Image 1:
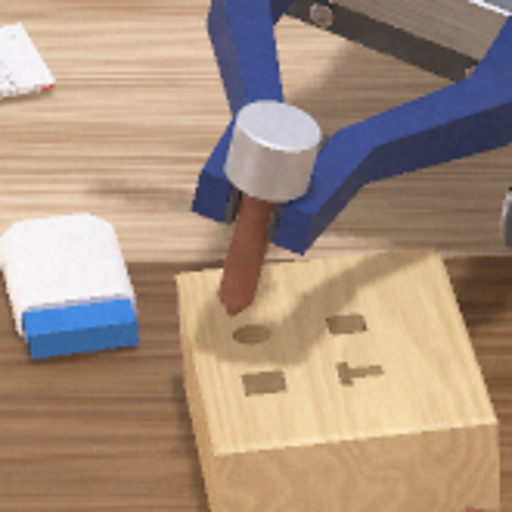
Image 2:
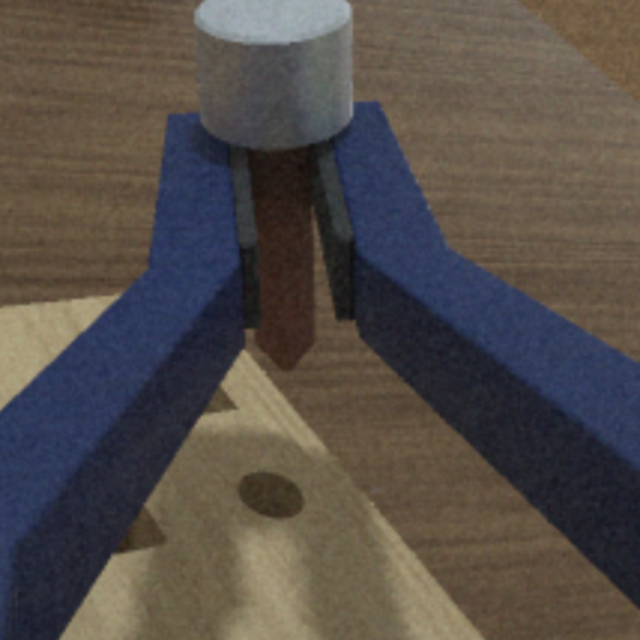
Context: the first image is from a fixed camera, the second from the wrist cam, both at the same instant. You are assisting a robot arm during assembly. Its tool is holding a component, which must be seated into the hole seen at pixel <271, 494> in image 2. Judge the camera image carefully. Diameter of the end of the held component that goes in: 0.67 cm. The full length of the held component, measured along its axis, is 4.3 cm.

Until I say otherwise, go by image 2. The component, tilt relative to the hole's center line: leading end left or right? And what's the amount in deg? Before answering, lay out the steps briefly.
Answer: Leading end at (286, 368)
30 mm back along its center line: (276, 124)
If it were straight, that would be at (360, 129)
The difference has a component of 80.7 px left
At about 9.93 px/mm, that's 80.7 / 9.93 = 8.1 mm
Its back end leans asin(8.1 / 30) = 16° that way, so its leading end points right
=> right, 16°
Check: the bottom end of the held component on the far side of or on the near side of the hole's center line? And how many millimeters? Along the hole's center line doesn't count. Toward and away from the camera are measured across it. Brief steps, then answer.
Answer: Image 2: leading end at (286, 368), hole at (271, 494)
Image 1: leading end at (231, 314), hole at (252, 334)
Let g be the gap along the axis, d the offset away from image 2's camera, and s the offset to the right in image 2
s ≈ -2.5 mm
In image 2 it looks 13.4 mm out along the axis: 0.79 g + 0.62 d + 0.01 s = 13.4
In image 1 it looks 3.9 mm out along the axis: 0.86 g - 0.4 d + 0.31 s = 3.9
Solving: g = 9.7 mm, d = 9.2 mm
=> far side, 9.2 mm
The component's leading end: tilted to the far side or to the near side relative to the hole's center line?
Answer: far side
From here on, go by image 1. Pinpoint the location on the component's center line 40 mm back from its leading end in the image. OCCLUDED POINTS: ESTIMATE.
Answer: (277, 135)
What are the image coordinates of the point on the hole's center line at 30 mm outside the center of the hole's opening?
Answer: (242, 193)
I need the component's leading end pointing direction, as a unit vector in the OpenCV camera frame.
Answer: [-0.30, 0.76, 0.58]
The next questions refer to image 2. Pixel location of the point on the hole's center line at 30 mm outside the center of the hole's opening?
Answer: (345, 260)
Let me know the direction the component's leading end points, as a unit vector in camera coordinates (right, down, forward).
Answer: [0.04, 0.88, 0.47]
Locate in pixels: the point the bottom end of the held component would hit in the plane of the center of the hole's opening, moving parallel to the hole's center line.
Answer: (264, 438)
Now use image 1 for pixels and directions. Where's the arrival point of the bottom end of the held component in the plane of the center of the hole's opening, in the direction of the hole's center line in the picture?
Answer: (234, 359)
